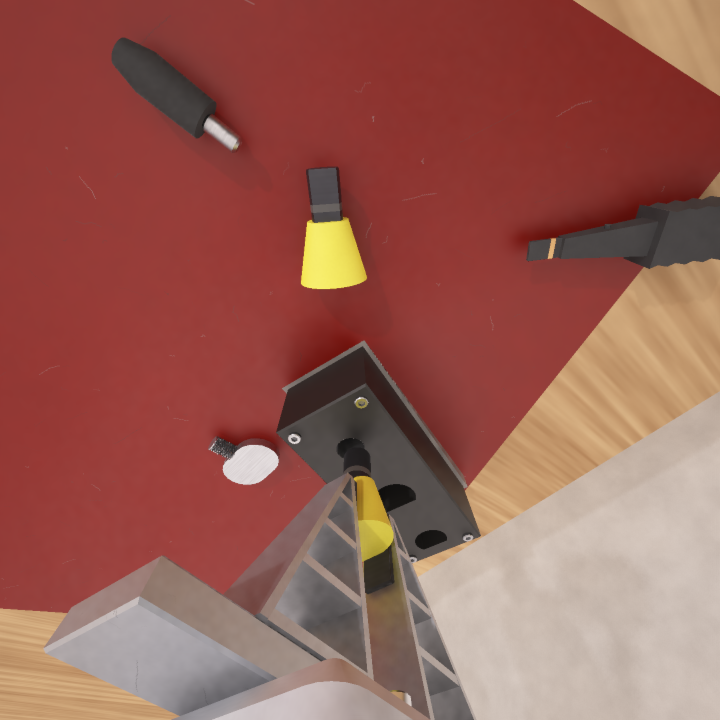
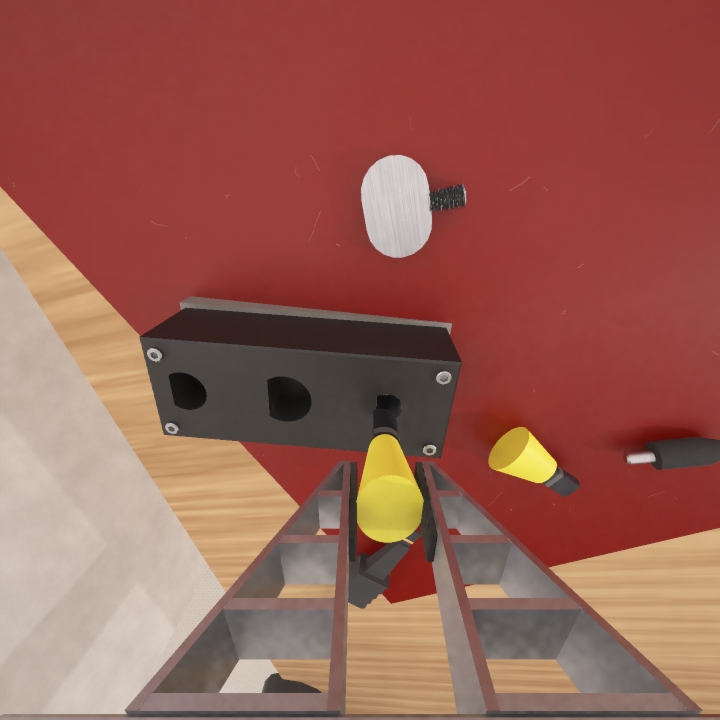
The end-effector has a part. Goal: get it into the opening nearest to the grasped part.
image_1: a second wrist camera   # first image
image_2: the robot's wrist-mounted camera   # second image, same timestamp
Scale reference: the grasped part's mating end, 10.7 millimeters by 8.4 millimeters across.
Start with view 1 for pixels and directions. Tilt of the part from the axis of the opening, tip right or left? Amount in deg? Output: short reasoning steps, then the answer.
Tip at (357, 457)
10 mm back along its center line: (357, 475)
If it were straight, that would be at (357, 476)
The difference has a component of 0.8 px left
At about 2.64 px/mm, that's 0.8 / 2.64 = 0.3 mm
Its back end leans asin(0.3 / 10) = 2° that way, so its tip points right
Answer: Right, 2°
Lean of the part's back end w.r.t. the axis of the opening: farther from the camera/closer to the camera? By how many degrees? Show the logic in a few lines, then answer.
If it were straight, the part would be seen about 45° from end-on
It's seen about 42° from end-on
Its back end leans 45 - 42 = 3° closer to the camera, so its tip points farther from the camera
Answer: Closer, 3°
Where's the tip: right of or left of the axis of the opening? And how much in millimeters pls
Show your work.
Tip at (357, 457), opening at (350, 449)
Gap along the axis ≈ 4.6 mm
Pushed straight in, it lands at (357, 449)
Its miss has a component of 6.3 px right
Scale that way ≈ 2.4 px/mm
Offset = 6.3 / 2.4 = 2.6 mm
Answer: Right, 2.6 mm
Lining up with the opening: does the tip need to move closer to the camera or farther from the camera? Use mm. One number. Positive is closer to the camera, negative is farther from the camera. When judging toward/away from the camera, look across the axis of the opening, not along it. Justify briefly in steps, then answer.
View 1: tip at (357, 457), opening at (350, 449)
View 2: tip at (381, 420), opening at (385, 408)
Let g be the gap along the axis, d the offset away from view 1's camera, and s the offset to the right in view 1
s ≈ 2.6 mm
In view 1 it looks 3.2 mm out along the axis: 0.69 g + 0.72 d - 0.01 s = 3.2
In view 2 it looks 4.3 mm out along the axis: 0.58 g - 0.51 d + 0.64 s = 4.3
Solving: g = 4.6 mm, d = 0.1 mm
Answer: 0.1
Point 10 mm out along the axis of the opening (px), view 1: (350, 467)
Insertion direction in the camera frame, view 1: [-0.03, -0.47, 0.88]
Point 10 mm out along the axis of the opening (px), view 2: (386, 425)
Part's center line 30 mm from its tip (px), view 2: (387, 488)
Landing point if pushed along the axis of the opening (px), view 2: (381, 412)
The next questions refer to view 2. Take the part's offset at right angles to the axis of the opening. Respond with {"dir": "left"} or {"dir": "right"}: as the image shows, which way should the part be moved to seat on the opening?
{"dir": "right"}
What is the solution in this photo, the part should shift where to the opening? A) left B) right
B
